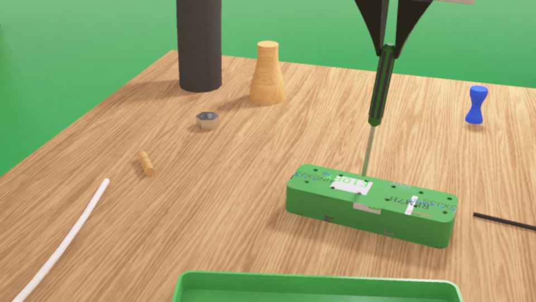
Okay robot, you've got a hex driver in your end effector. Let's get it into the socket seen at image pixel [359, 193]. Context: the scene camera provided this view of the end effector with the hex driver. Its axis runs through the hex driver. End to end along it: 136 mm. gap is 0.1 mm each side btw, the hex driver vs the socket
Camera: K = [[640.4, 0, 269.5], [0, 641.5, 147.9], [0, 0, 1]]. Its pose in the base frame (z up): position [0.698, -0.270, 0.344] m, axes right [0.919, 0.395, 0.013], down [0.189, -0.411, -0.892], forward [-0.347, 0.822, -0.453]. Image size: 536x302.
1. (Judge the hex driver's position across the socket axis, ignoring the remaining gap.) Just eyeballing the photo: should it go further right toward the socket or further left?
It should go further left.
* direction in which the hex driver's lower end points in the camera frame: [-0.09, 0.85, 0.51]
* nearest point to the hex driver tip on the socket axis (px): (360, 183)

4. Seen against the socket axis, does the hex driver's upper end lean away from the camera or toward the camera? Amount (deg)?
toward, 3 degrees

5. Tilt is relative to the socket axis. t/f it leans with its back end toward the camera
true

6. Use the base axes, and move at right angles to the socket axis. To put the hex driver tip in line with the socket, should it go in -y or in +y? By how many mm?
-y, 15 mm

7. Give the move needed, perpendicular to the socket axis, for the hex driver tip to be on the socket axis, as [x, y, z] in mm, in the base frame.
[1.1, -15.2, 0.0]

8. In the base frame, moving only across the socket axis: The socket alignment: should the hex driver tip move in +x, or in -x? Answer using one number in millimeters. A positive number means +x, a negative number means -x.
1

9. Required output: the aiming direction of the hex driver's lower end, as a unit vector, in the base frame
[-0.10, 0.03, -0.99]
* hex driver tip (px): (363, 175)
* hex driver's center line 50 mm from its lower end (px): (372, 131)

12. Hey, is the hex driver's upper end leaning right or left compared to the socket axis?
right

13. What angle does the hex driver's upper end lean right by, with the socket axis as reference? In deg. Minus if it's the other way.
5
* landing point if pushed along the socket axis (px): (362, 185)

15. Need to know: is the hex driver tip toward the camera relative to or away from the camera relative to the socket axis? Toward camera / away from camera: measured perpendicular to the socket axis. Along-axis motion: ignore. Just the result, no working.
away
